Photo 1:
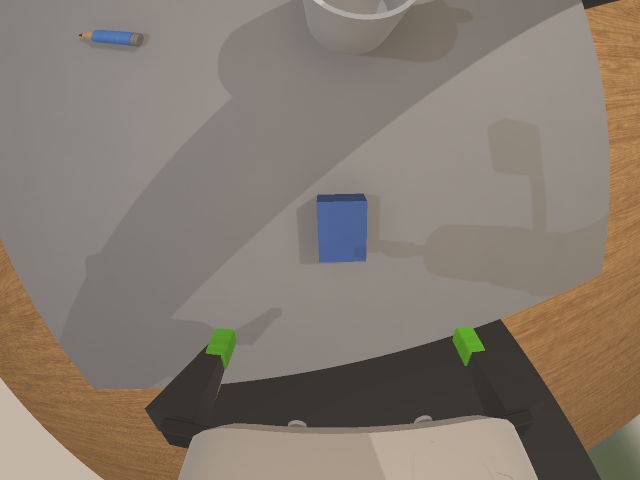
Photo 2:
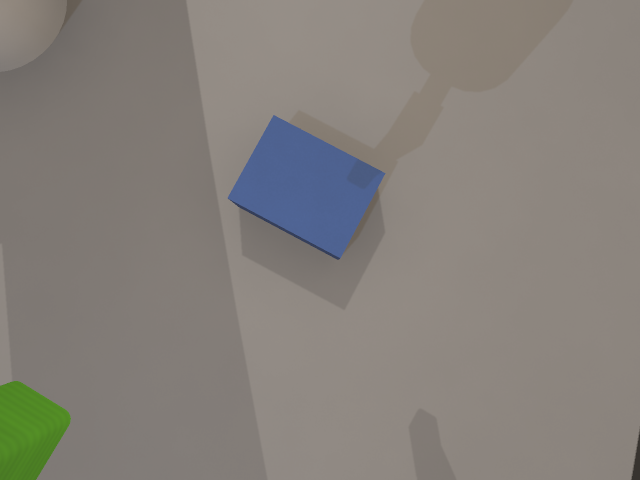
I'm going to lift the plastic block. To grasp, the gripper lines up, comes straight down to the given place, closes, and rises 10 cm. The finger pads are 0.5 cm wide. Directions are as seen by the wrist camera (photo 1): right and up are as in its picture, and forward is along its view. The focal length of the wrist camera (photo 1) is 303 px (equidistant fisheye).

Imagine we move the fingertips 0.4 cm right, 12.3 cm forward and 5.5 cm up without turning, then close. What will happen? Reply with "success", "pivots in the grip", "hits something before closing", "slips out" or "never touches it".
success

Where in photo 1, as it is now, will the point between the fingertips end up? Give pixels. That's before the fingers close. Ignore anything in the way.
[339, 226]

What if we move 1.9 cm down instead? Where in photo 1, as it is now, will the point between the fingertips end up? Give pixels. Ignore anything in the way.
[346, 377]

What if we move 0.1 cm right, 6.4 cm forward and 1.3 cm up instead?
[340, 288]

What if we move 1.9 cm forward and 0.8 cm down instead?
[343, 342]

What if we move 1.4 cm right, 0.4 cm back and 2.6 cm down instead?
[378, 392]
